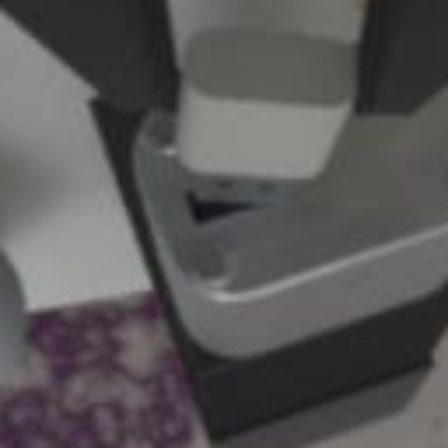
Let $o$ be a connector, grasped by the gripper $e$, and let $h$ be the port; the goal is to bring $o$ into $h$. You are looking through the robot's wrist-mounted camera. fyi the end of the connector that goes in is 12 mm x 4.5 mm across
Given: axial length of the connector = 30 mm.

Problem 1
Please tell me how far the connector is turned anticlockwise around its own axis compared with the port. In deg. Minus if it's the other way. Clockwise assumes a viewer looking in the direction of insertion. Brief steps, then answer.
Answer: Across its tip, its midline runs from (194, 184) to (286, 190)
Matched to the port, that would run from (197, 200) to (283, 175)
So it's rolled about 21° clockwise
=> -21

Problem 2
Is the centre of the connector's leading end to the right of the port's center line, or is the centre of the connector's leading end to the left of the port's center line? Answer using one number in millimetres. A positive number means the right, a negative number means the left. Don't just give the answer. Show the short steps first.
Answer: Tip at (240, 187), port at (234, 194)
Gap along the axis ≈ 0.9 mm
Pushed straight in, it lands at (241, 190)
Its miss has a component of 6.8 px to the right
Scale that way ≈ 7.6 px/mm
Offset = 6.8 / 7.6 = 0.9 mm
=> 0.9

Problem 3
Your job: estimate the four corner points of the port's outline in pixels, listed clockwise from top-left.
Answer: (182, 192), (272, 162), (286, 196), (195, 226)

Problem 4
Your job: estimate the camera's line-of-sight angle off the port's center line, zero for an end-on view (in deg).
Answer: 25

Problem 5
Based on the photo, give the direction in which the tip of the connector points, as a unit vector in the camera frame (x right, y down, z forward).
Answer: [-0.14, 0.17, 0.97]

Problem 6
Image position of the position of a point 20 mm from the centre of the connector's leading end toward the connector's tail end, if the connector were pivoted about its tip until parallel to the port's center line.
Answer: (237, 107)
